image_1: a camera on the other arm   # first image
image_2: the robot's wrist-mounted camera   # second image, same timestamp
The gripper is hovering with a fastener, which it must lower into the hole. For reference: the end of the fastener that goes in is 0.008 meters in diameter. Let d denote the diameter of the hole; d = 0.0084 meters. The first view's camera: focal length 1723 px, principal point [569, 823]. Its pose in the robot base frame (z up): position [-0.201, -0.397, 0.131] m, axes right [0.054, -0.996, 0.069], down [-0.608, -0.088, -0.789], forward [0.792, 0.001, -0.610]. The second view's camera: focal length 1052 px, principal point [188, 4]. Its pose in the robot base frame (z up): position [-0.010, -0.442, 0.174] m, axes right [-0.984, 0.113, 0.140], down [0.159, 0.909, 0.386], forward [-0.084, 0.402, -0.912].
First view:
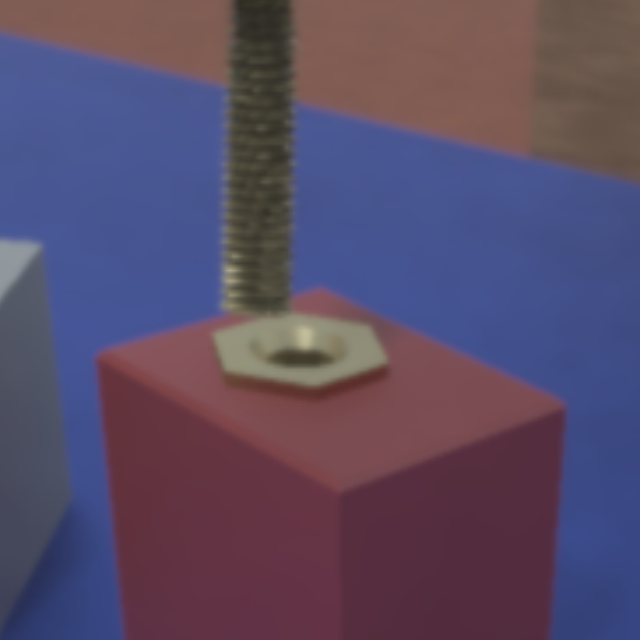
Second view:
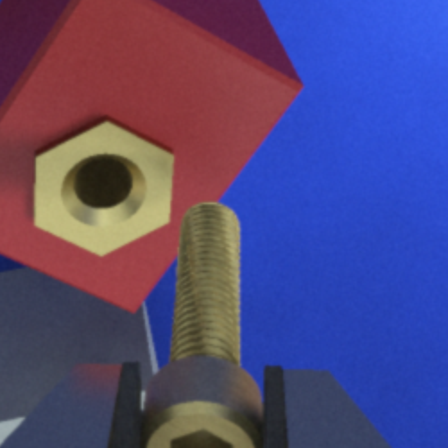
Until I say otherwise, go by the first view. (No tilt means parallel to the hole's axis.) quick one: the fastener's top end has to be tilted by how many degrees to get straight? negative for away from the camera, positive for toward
+10°
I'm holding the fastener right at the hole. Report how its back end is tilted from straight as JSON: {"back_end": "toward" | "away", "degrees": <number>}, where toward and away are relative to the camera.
{"back_end": "away", "degrees": 10}
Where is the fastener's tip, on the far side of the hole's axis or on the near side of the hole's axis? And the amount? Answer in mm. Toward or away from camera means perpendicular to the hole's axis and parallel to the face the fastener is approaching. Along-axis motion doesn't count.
Near side, 13 mm
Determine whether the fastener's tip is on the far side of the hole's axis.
No
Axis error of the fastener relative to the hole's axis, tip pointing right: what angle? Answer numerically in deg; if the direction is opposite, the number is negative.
-3
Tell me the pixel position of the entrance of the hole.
[299, 347]
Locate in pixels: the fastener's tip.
[256, 311]
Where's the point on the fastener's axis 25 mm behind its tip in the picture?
[261, 61]
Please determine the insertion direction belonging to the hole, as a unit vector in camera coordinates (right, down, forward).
[-0.07, 0.79, 0.61]
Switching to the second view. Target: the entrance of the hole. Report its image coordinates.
[104, 190]
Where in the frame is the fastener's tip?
[210, 224]
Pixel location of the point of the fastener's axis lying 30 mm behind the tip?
[203, 386]
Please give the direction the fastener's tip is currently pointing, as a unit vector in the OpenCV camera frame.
[0.04, -0.38, 0.92]
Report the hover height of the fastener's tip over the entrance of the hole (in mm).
9 mm
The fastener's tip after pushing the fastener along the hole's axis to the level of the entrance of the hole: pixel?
[199, 186]
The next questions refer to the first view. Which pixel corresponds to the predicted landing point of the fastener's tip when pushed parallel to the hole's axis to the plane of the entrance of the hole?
[260, 392]
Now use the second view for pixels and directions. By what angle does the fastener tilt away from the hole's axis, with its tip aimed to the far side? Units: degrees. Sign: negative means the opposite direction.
2
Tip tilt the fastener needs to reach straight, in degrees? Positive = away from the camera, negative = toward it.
-2°
